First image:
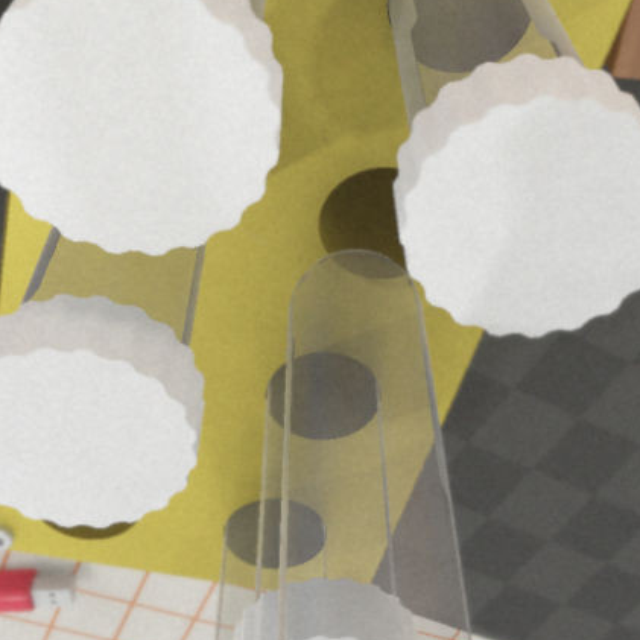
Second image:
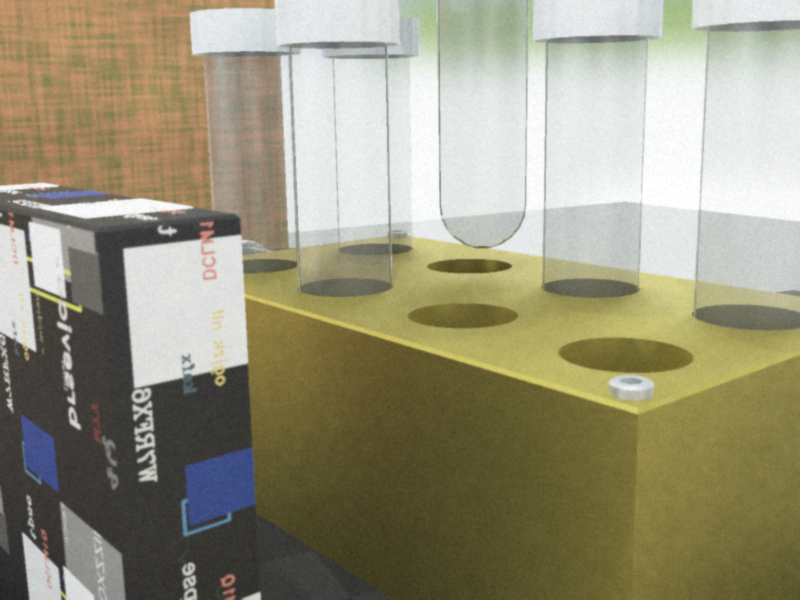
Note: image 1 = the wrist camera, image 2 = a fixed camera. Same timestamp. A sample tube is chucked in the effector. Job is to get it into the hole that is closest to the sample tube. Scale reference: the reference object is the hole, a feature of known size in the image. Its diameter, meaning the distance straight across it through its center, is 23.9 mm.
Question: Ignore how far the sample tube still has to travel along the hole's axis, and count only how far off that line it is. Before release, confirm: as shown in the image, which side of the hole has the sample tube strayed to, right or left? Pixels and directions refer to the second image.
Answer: Right

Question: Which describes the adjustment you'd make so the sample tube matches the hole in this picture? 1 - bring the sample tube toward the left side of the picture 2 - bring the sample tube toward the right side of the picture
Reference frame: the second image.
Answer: 1

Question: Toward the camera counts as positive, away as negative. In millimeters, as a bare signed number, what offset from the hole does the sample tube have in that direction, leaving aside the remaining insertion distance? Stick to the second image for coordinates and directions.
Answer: 8.7
